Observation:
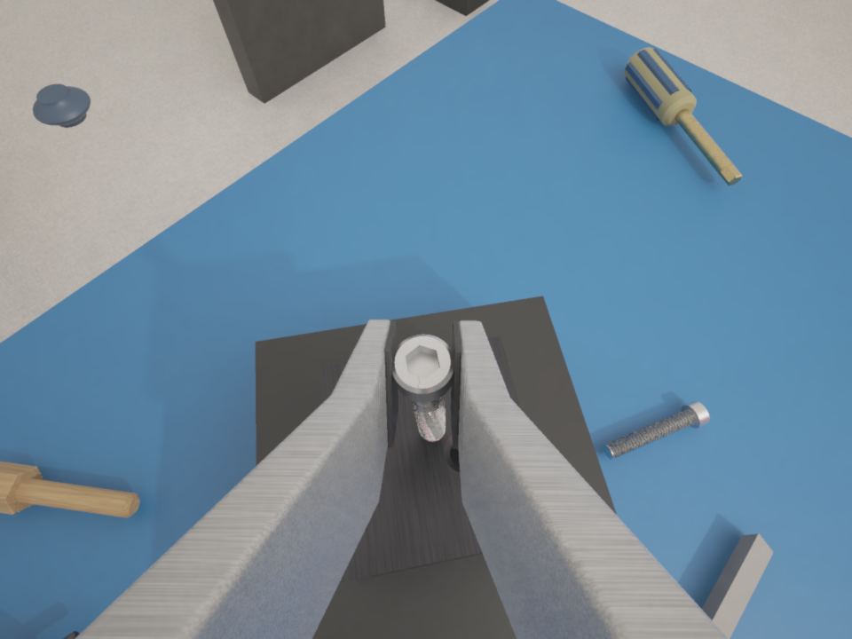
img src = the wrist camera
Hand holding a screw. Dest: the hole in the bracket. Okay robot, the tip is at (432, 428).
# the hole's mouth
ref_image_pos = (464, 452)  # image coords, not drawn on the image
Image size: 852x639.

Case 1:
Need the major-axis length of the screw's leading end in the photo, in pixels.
26
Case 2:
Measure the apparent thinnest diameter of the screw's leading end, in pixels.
26
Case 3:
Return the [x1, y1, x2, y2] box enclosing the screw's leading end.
[419, 415, 445, 441]
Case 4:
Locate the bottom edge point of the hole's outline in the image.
(464, 466)
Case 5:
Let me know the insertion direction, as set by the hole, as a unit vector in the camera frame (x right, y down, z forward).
[-0.01, 0.47, 0.88]
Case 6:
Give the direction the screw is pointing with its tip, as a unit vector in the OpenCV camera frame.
[0.03, 0.45, 0.89]
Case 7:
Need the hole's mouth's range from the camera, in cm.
14.8 cm
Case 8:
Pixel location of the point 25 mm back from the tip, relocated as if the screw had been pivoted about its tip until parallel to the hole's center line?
(432, 402)
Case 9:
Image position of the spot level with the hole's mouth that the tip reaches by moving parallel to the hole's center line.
(432, 432)
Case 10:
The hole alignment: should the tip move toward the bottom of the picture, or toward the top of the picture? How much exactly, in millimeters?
5.8 mm down
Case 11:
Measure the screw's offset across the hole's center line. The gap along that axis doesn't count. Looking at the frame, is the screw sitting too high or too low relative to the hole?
Too high
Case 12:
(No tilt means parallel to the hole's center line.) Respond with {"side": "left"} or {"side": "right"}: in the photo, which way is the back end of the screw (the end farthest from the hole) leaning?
{"side": "left"}
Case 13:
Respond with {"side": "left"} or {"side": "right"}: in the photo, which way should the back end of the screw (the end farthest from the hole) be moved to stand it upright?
{"side": "right"}
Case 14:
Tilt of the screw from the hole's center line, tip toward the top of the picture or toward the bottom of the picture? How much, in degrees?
1° up
